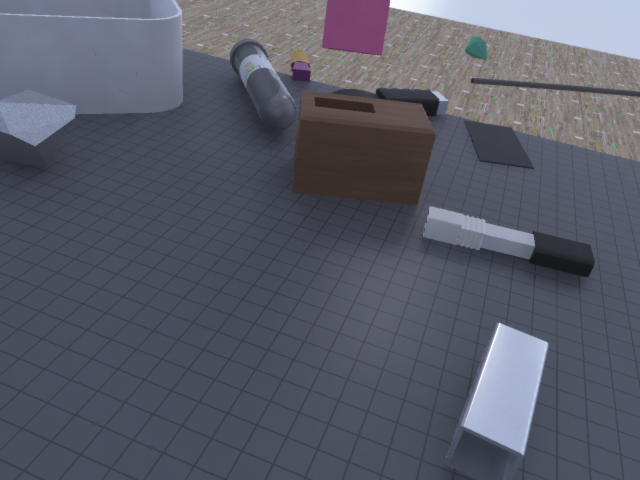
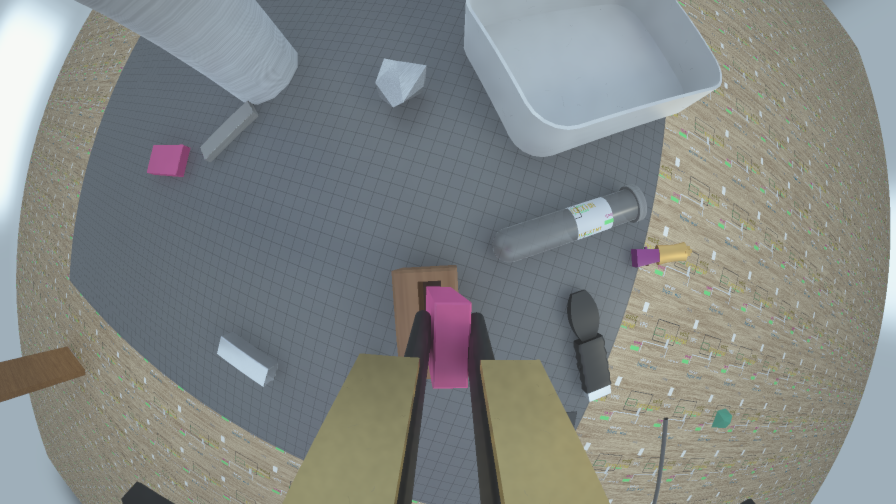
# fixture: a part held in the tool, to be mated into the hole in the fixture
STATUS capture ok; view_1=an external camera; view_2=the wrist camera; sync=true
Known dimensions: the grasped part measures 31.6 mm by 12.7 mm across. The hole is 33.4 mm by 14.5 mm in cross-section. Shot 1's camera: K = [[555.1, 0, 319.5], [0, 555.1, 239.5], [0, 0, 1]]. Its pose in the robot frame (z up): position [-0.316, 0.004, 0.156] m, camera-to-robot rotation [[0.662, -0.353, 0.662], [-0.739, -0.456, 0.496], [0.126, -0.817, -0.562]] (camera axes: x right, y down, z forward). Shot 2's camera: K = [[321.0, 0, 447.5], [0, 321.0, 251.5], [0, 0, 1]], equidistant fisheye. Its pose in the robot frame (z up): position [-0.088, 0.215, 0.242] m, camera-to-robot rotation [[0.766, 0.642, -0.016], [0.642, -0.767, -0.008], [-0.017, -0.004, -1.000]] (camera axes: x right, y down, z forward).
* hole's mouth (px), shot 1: [344, 104]
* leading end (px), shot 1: [351, 50]
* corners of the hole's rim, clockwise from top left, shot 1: [314, 96], [372, 103], [375, 113], [314, 106]
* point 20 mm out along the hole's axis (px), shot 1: [350, 69]
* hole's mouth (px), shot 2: [430, 307]
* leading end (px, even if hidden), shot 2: [437, 316]
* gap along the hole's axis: 28.3 mm
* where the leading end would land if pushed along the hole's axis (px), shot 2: [439, 307]
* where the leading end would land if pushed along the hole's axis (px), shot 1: [343, 101]

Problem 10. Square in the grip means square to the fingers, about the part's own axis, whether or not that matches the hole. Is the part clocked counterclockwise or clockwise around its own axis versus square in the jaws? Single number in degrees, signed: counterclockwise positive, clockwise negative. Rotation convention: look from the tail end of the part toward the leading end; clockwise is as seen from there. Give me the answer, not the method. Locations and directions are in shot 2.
1

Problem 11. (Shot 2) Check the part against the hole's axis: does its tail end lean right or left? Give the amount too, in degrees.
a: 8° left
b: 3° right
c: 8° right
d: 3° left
c

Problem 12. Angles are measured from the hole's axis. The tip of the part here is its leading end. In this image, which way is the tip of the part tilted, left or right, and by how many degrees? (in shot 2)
Left, 8 degrees

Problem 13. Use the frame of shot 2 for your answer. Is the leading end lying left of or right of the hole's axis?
right

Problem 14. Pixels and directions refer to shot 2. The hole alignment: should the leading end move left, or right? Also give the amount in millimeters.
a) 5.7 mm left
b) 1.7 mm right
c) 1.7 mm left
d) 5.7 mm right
a

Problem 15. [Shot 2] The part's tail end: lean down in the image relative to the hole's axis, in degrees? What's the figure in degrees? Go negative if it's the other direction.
-1

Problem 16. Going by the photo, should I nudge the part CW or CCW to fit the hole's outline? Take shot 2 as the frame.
Nudge it 5° CCW.
